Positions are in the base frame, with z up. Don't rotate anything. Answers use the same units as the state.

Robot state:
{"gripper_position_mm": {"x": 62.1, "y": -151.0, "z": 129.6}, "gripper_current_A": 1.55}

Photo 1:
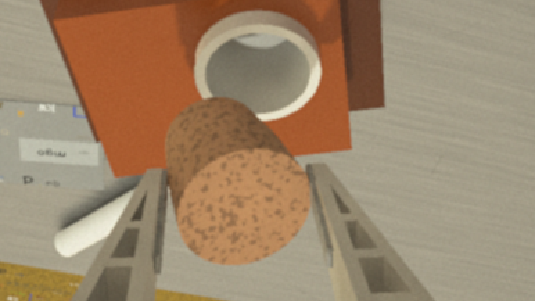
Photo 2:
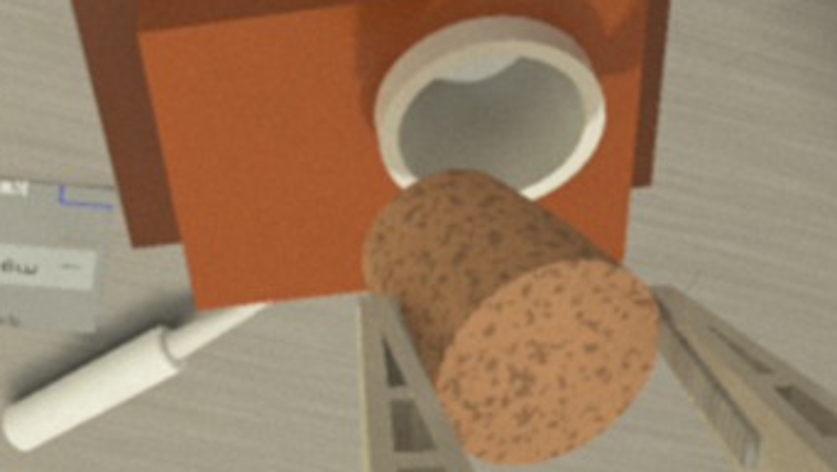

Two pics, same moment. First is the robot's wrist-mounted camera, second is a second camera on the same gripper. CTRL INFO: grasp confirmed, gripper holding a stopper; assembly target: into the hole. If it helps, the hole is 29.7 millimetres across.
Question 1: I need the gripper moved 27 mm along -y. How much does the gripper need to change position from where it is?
{"x": 0.0, "y": -27.0, "z": 0.0}

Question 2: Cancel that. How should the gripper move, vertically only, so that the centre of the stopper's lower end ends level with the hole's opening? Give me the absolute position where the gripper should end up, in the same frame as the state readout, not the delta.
{"x": 62.1, "y": -151.0, "z": 103.5}
